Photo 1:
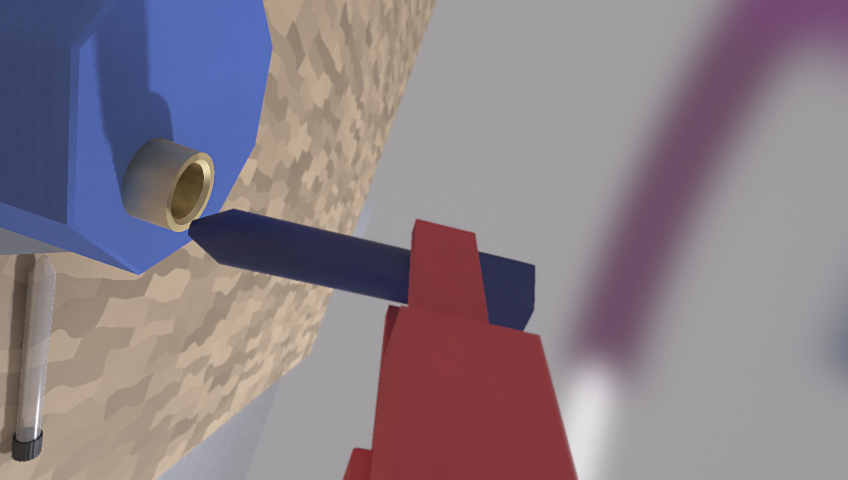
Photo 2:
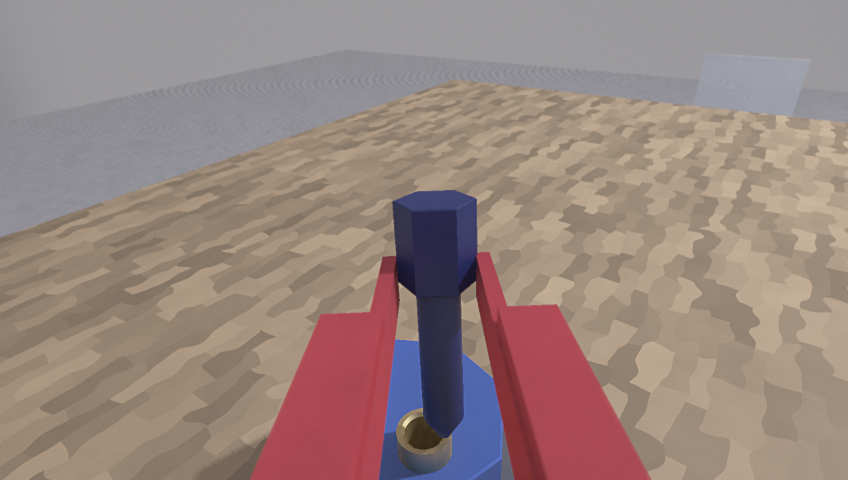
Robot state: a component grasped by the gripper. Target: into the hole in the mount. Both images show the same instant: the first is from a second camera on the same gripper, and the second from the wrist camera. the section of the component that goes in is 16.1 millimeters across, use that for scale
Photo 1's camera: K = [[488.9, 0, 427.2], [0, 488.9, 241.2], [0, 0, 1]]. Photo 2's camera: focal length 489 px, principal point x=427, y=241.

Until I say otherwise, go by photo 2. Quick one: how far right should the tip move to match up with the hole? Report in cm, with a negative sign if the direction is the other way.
-0.82

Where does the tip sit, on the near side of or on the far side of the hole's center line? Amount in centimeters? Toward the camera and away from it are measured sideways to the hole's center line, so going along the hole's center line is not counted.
0.46 cm to the near side

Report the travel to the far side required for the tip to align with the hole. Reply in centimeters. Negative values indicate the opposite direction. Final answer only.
+0.46

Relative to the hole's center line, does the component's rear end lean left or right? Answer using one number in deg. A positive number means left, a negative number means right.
+1

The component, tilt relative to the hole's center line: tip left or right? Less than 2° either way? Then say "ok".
ok

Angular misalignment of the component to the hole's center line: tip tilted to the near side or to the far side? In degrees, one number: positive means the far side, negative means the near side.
-10

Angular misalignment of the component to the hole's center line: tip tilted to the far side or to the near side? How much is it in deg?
10° to the near side
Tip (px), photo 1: x=191, y=228
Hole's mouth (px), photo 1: x=191, y=192
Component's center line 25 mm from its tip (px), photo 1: x=281, y=248
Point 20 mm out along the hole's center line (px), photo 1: x=260, y=216
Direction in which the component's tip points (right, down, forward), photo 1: [-0.96, -0.23, -0.15]
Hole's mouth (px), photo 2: x=424, y=430
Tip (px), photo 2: x=444, y=434
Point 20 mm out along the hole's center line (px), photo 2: x=422, y=395
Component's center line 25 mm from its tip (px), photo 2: x=442, y=381
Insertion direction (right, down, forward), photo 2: [0.03, 0.87, 0.50]
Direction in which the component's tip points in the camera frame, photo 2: [0.05, 0.94, 0.34]
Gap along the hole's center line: 0.29 cm
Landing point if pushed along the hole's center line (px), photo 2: x=444, y=438
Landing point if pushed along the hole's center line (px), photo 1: x=181, y=224
